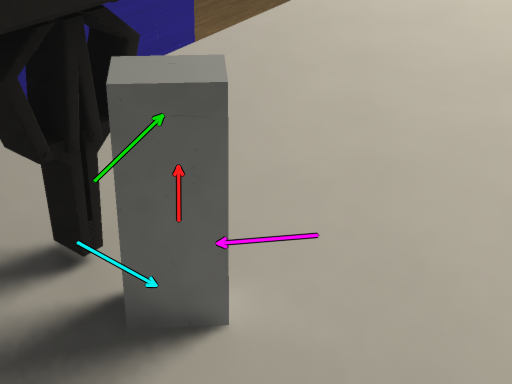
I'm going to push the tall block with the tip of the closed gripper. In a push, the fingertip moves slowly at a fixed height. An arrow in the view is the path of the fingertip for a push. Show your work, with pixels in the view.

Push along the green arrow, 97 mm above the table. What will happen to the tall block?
Center of mass: (173, 198)
Path: (95, 180) to (162, 115)
The push is 97 mm up, and the edge of the base is 17 mm past the center of mass.
Tipping takes table friction over about 0.2, and most tables have more.
Answer: It starts to tip over.
